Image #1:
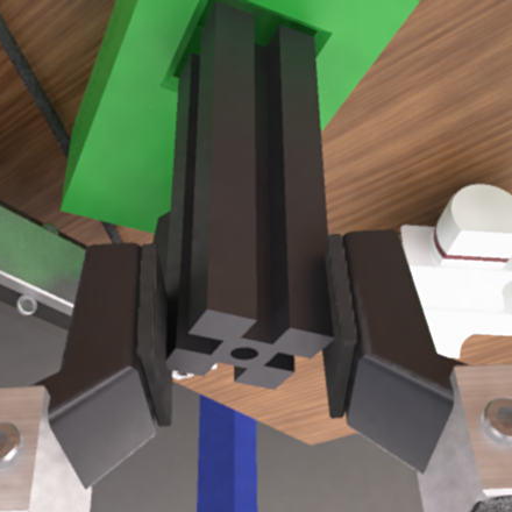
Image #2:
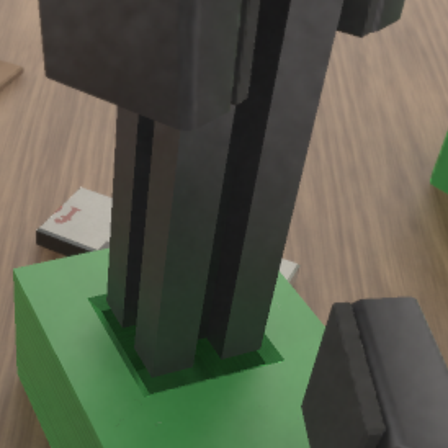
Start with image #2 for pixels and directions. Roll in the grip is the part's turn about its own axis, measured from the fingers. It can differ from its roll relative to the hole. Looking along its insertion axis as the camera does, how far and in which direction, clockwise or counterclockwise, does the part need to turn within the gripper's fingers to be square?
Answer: It needs to turn 26° counterclockwise in the fingers.
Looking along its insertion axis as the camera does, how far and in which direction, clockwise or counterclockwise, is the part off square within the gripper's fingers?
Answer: It's 26° clockwise off square in the fingers.
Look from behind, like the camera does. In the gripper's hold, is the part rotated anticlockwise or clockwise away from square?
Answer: It's rotated clockwise by 26 degrees.
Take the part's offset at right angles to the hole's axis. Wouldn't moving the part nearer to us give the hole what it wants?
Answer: Yes
